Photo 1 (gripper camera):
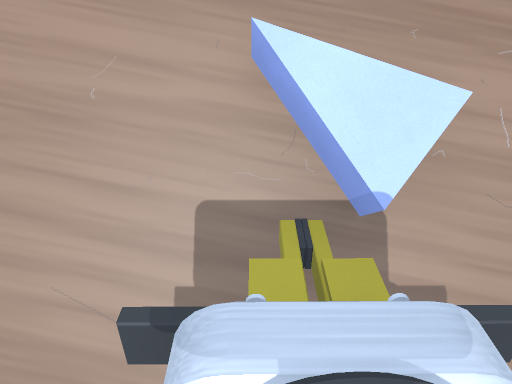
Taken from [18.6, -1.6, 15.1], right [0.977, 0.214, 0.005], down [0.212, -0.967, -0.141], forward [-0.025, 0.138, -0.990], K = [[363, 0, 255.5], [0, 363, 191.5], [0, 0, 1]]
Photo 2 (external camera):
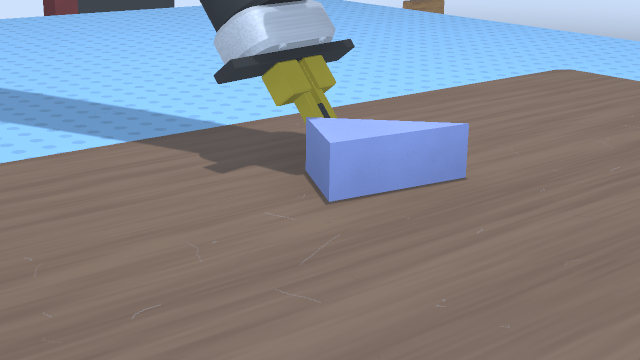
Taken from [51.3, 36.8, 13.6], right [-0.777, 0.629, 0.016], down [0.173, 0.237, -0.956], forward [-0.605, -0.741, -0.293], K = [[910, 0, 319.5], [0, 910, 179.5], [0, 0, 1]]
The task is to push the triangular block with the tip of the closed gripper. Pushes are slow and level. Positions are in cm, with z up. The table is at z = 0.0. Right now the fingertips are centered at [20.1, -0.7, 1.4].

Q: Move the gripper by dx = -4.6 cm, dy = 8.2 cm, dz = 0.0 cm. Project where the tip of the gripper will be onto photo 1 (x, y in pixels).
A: [229, 9]

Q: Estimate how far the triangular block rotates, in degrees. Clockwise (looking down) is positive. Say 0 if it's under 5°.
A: 0

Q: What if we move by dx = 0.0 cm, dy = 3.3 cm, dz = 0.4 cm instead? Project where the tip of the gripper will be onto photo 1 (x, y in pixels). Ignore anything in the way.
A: [319, 143]

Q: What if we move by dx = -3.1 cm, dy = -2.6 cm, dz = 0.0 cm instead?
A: [204, 278]

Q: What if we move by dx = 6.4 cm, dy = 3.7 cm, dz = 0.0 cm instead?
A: [481, 169]

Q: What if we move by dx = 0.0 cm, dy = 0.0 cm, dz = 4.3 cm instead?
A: [320, 222]
